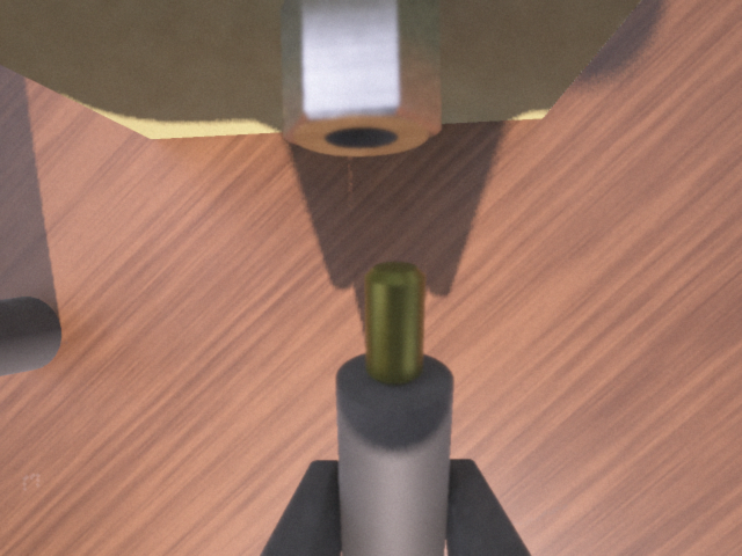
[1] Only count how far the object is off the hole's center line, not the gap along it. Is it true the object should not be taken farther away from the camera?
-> Yes
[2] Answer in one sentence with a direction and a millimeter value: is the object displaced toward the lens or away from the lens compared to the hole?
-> It is displaced 1.8 mm away from the lens.
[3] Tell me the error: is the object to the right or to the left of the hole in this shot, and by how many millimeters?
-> To the right, 2.7 millimeters
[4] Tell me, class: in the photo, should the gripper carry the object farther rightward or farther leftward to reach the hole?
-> It should carry it farther leftward.
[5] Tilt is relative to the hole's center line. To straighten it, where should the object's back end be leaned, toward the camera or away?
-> It should be leaned toward the camera.
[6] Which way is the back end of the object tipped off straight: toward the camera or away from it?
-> The back end is tipped away from the camera.
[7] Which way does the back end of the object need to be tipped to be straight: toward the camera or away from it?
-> The back end needs to be tipped toward the camera.
